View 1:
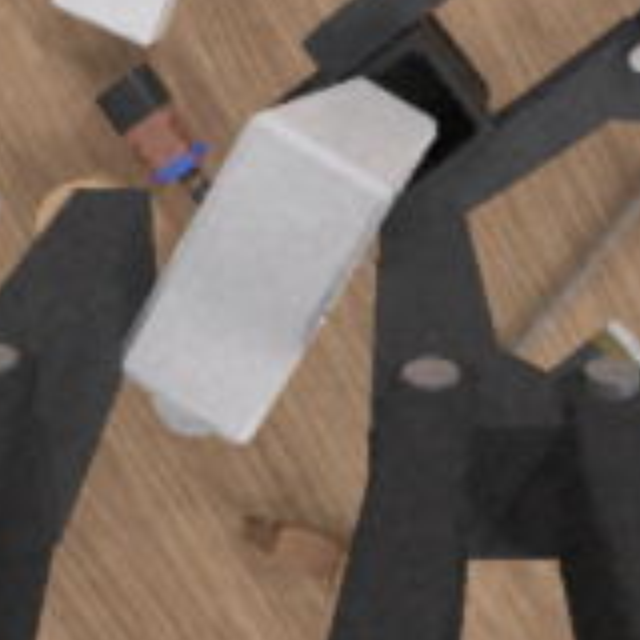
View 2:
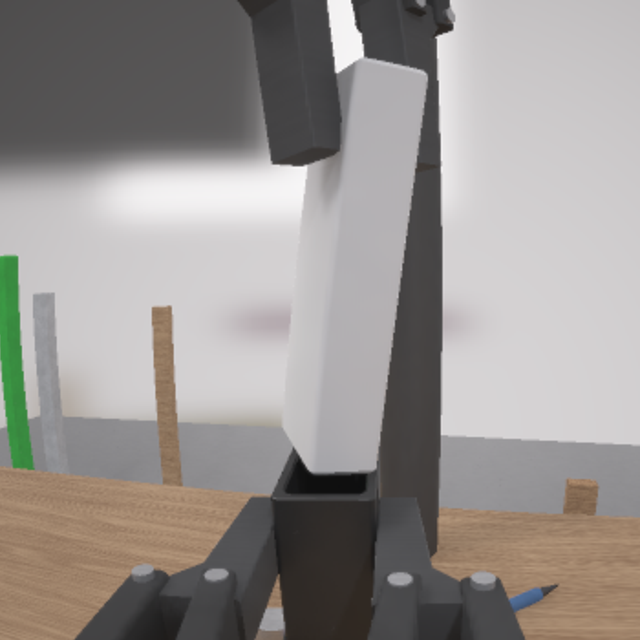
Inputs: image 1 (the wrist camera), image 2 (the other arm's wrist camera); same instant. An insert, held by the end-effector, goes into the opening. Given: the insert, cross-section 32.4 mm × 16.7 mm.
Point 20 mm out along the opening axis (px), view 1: [367, 173]
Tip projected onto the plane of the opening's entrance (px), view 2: [325, 456]
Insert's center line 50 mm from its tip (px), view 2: [346, 254]

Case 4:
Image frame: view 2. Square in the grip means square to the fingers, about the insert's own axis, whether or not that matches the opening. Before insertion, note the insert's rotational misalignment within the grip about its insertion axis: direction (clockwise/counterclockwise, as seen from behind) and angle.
Clockwise, 30°

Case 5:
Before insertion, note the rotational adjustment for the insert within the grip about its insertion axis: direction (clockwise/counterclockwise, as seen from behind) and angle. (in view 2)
Counterclockwise, 30°
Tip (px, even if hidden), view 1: [351, 179]
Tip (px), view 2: [325, 450]
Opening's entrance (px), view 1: [370, 148]

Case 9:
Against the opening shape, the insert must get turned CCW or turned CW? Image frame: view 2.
CW

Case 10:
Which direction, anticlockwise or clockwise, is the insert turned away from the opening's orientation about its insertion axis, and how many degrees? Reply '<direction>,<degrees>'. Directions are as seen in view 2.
anticlockwise,22

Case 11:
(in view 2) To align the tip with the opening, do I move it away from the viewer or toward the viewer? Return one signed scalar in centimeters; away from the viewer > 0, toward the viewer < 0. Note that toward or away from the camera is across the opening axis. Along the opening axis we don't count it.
-0.58
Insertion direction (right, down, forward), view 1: [-0.02, -0.11, 0.99]

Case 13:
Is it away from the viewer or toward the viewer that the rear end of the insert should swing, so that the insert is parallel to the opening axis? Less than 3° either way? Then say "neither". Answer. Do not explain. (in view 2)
neither
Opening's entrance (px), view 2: [331, 464]
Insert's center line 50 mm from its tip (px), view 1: [309, 222]
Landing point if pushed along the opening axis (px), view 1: [352, 176]
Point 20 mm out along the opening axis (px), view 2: [328, 387]
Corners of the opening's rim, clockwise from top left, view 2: [304, 441], [370, 441], [364, 493], [282, 493]

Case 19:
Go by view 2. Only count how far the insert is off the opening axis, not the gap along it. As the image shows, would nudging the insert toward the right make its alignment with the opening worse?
No

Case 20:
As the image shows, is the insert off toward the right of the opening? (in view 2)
No
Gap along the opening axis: 0.18 cm
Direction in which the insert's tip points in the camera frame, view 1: [0.06, 0.00, 1.00]
